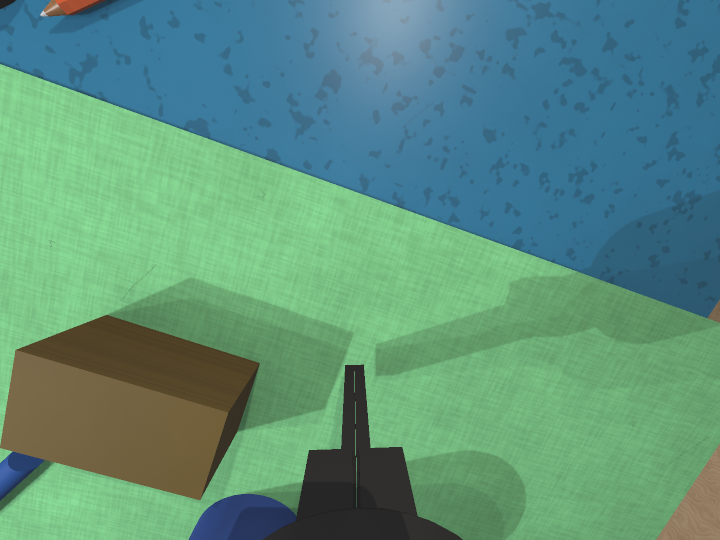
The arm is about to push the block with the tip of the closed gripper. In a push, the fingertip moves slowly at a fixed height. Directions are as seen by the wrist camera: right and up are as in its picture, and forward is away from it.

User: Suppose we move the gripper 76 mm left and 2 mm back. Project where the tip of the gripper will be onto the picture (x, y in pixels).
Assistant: [218, 382]

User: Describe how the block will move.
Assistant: It slides along with almost no turn.

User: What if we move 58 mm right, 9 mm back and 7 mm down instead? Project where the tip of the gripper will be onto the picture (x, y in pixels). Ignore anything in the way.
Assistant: [462, 401]

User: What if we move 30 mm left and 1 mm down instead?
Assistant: [301, 383]
